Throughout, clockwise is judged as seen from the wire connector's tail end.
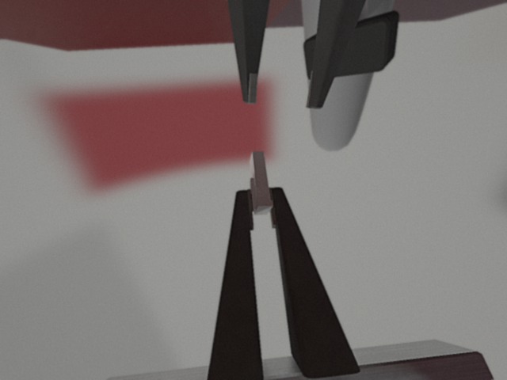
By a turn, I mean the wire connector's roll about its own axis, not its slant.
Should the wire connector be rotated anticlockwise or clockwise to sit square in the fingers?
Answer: Anticlockwise
